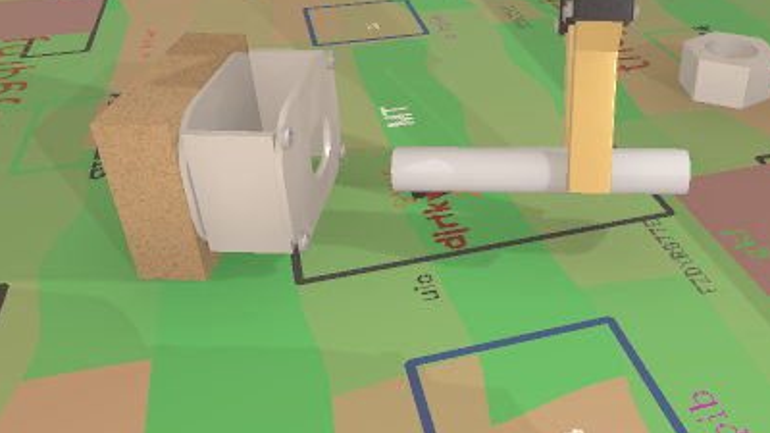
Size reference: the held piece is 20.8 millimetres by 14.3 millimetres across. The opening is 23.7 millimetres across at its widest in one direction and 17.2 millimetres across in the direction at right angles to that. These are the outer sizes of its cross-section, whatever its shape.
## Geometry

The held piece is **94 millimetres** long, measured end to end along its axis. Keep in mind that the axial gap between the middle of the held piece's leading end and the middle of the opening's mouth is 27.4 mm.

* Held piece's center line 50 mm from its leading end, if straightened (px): x=547, y=172

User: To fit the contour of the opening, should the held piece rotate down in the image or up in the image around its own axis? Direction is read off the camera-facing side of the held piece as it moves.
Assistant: Down
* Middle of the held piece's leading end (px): x=397, y=168

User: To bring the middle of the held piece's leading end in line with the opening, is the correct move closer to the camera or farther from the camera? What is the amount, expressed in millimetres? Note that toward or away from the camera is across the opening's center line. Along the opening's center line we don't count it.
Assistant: Hard to tell from this view: somewhere between 1.0 mm farther and 12.0 mm farther. I'd look again from closer, or from another side.
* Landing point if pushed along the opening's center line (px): x=315, y=166

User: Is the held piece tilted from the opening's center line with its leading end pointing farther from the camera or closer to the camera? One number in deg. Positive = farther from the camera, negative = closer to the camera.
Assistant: 2

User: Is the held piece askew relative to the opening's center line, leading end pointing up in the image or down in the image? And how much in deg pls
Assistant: Down, 1 degree
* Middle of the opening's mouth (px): x=320, y=145
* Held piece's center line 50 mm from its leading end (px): x=548, y=170
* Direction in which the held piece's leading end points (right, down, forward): [-1.00, -0.01, 0.05]
